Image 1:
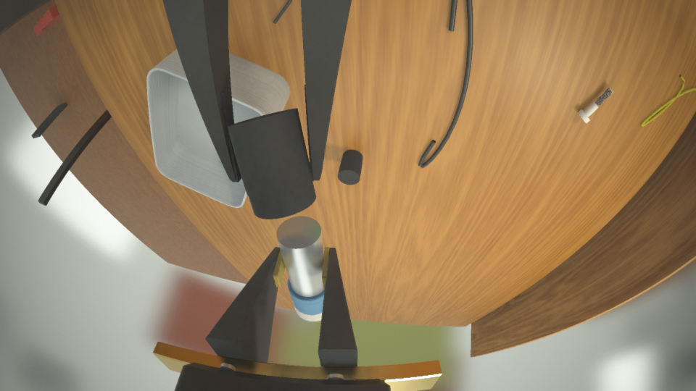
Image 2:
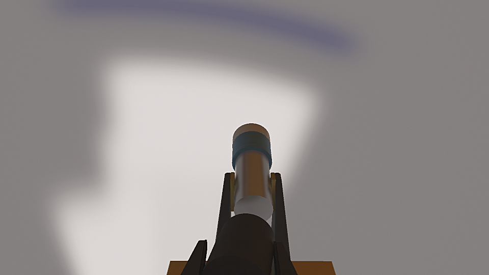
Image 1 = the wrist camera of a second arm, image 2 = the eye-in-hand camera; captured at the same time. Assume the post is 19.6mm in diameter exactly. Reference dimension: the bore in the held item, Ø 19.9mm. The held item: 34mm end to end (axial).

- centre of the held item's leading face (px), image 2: (247, 237)
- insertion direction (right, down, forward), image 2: [0.00, -0.53, 0.85]
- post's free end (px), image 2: (253, 210)
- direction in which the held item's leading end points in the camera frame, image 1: [0.17, 0.91, 0.38]
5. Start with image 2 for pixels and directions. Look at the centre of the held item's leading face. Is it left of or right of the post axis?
left
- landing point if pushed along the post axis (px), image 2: (247, 212)
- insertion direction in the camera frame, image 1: [0.01, 0.78, 0.63]
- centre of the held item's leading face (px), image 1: (285, 204)
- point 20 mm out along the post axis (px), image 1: (292, 195)
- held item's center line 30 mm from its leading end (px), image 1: (265, 128)
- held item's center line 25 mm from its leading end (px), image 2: (238, 270)
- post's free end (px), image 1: (298, 231)
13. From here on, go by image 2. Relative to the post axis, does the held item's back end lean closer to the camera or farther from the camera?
closer
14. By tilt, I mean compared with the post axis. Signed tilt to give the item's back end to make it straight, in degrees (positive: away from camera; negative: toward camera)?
+16°
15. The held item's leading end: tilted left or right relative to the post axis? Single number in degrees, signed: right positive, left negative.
9
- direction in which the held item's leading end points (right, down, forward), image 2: [0.16, -0.27, 0.95]
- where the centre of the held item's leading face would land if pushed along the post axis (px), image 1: (291, 233)
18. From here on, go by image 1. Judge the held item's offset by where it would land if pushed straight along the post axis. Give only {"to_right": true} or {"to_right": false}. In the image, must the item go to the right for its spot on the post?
{"to_right": true}
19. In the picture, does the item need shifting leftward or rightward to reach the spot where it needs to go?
It needs shifting rightward.
